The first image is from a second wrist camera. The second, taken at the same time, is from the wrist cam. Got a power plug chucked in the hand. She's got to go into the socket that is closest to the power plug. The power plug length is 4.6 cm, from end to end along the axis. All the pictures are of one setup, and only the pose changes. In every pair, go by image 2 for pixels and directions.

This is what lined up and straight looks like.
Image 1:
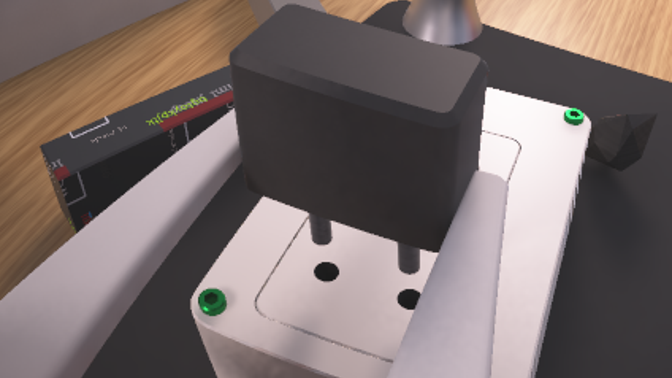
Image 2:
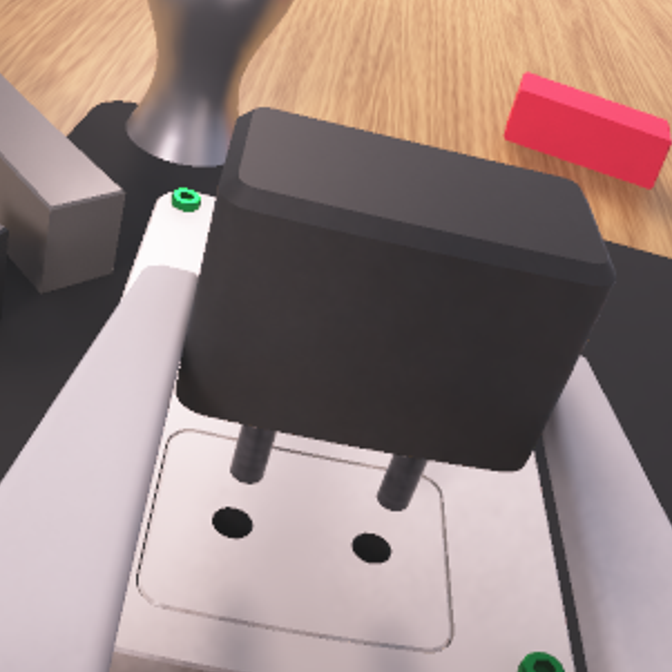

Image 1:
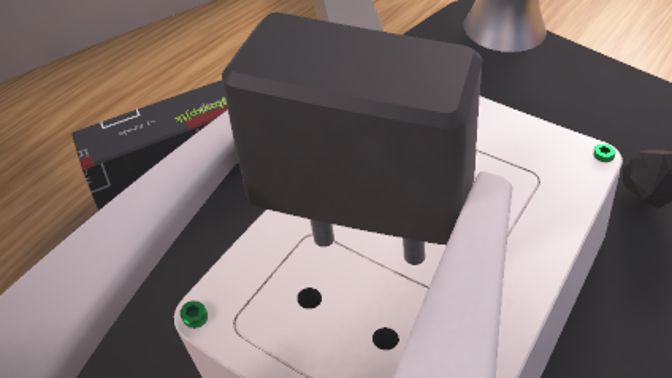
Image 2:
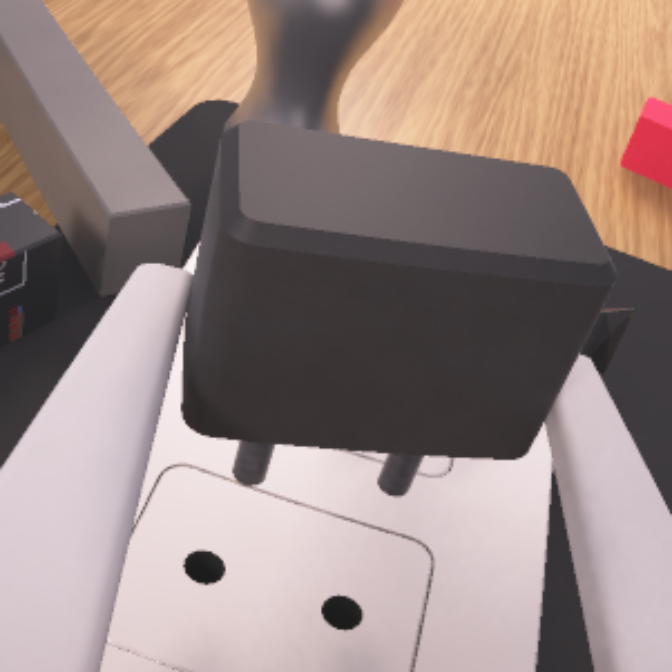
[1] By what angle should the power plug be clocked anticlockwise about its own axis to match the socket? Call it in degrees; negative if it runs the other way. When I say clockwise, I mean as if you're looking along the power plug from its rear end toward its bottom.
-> -18
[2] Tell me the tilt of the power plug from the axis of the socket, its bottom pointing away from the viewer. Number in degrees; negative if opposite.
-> 0
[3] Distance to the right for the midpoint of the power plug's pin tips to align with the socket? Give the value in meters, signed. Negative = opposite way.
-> -0.0012
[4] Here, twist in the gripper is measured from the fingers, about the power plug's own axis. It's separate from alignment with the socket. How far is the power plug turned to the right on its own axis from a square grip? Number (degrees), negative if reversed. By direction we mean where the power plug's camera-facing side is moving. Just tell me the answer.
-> 8
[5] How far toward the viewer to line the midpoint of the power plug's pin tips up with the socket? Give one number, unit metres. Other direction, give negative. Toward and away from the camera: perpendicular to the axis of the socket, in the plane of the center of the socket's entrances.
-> 0.0096
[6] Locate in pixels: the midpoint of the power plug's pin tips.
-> [321, 481]
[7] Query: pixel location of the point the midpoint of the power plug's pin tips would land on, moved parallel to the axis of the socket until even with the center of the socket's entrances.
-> [300, 541]
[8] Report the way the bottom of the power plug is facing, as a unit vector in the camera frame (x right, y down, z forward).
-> [-0.24, 0.86, 0.45]
